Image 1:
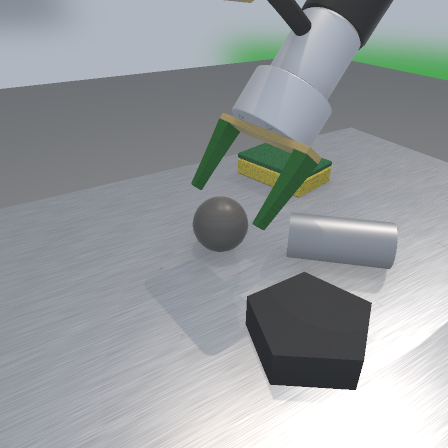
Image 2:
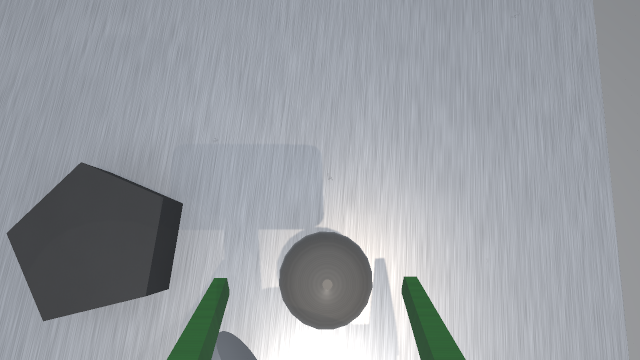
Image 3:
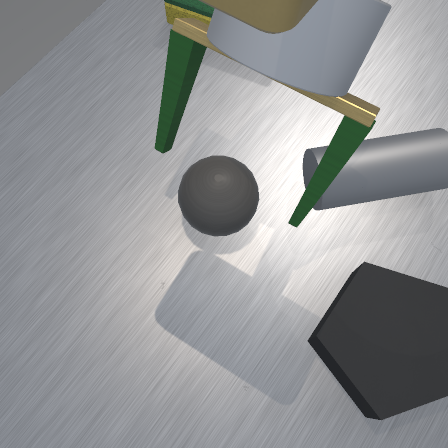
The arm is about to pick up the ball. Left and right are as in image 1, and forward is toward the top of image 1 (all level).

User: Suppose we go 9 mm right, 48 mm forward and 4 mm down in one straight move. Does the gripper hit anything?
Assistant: No
